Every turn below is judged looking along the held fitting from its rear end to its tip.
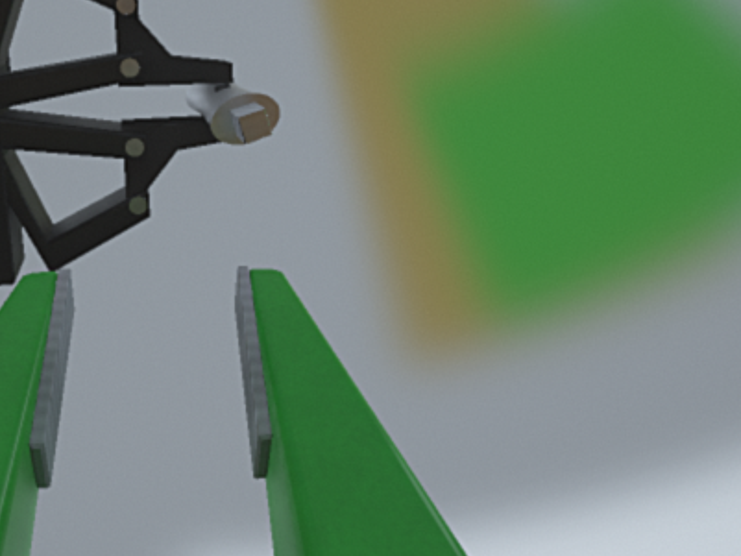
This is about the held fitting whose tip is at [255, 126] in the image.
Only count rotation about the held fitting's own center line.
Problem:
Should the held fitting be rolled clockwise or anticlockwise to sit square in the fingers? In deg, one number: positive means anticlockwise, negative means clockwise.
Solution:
+16
